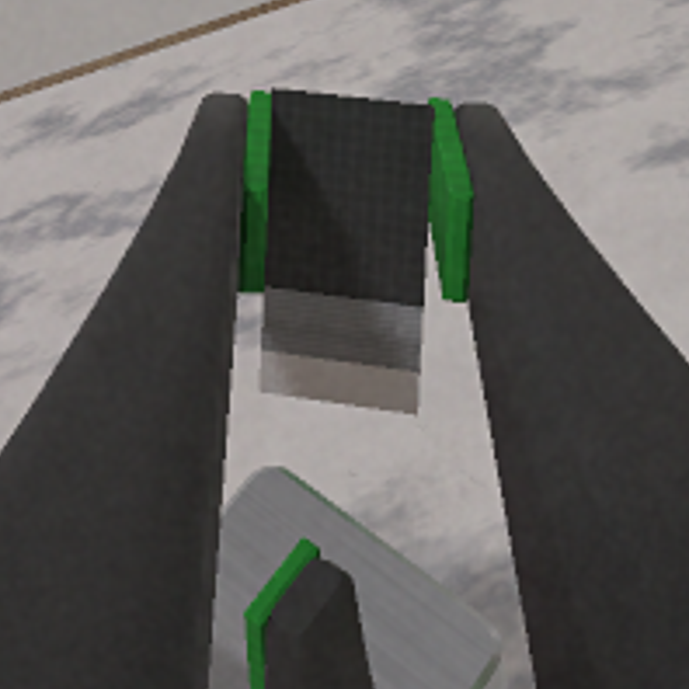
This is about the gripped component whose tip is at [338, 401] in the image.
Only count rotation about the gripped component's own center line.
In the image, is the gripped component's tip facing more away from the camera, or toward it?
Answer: Away

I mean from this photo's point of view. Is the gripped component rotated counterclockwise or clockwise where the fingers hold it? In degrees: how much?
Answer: Clockwise, 13°

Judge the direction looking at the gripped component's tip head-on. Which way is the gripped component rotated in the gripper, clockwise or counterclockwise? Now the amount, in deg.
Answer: Counterclockwise, 13°

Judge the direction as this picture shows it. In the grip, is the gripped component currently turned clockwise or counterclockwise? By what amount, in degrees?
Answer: Clockwise, 13°
